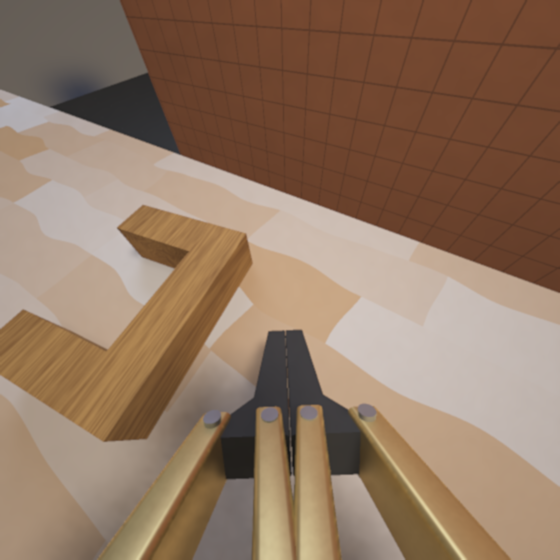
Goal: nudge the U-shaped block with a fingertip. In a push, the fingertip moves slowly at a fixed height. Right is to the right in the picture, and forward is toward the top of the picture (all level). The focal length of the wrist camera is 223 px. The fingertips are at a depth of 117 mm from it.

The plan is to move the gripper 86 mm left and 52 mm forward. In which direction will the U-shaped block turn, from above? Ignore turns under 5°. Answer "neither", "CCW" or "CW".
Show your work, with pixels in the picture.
The push goes from [285, 341] to [155, 267].
In the picture, it goes mostly left.
The center of mass is at [155, 302]. Projected to the push's height, it's at [151, 299].
The push's line passes above the center of mass.
Pushing left, above the center of mass, turns it counterclockwise.
Answer: CCW
